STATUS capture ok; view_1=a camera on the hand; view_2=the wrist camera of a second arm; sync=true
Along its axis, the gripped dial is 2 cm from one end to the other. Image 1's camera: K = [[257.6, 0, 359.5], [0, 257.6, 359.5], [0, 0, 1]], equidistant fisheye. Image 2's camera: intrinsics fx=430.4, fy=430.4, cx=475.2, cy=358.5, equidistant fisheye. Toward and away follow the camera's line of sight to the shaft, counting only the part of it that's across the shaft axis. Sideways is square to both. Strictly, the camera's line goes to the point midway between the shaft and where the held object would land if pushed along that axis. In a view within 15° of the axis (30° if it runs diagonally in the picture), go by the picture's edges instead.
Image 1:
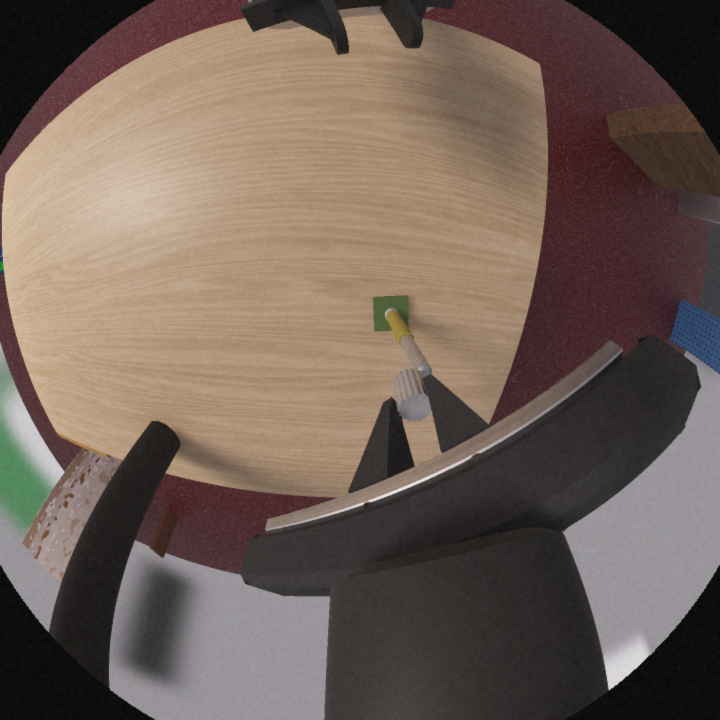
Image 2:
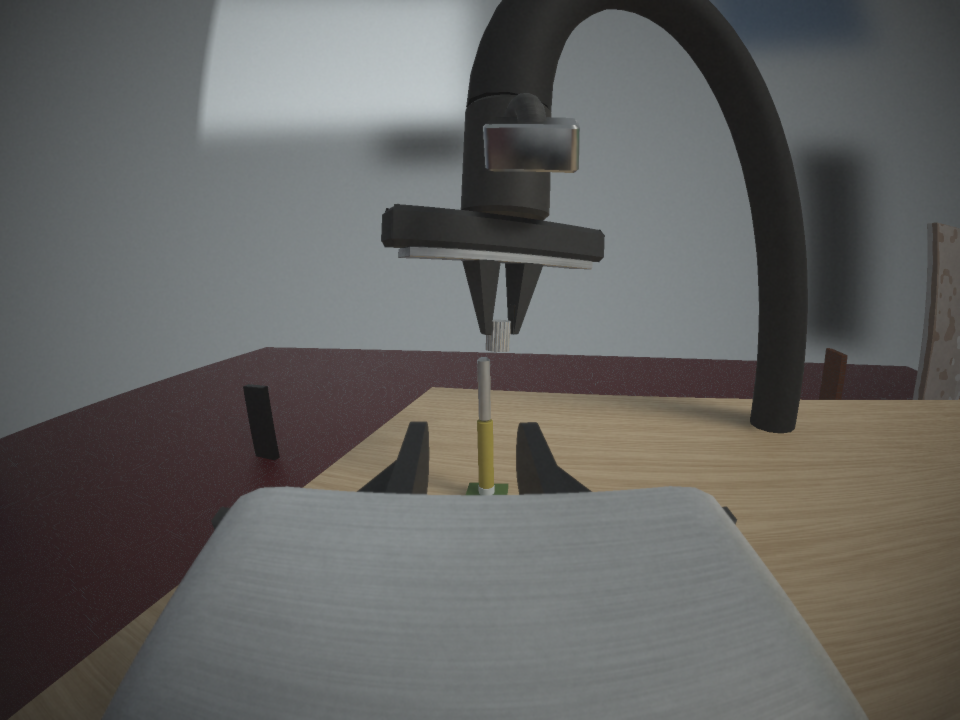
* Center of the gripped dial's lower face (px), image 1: (409, 381)
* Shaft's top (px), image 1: (424, 374)
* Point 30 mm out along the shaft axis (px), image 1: (443, 410)
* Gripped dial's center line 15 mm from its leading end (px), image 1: (414, 400)
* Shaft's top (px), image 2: (483, 357)
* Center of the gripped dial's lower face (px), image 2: (497, 350)
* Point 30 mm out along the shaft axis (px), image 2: (482, 313)
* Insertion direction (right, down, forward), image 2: [0.03, 0.98, 0.22]
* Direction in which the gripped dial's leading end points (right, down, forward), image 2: [-0.04, 0.98, 0.18]
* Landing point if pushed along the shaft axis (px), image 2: (497, 357)
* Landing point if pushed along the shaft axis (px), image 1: (406, 376)
